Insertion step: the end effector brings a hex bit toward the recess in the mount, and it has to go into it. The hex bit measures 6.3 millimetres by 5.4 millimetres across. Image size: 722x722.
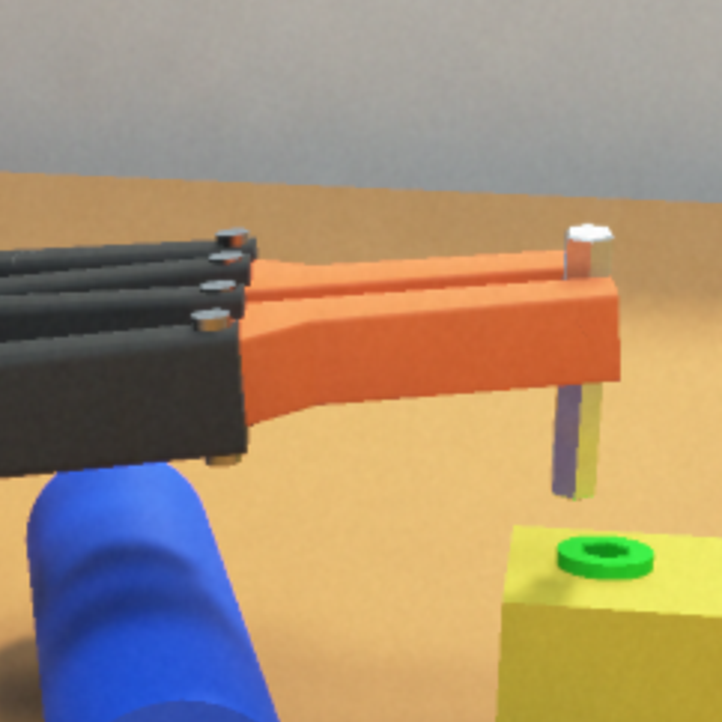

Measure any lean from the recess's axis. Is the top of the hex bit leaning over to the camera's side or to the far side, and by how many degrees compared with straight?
To the camera's side, 7 degrees.
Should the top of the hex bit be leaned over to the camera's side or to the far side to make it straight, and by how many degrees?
To the far side, 7 degrees.
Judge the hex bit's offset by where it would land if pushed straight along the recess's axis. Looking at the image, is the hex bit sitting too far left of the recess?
Yes
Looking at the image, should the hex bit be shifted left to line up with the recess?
No
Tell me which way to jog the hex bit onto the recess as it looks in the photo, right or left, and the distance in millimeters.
Right, 4.6 millimeters
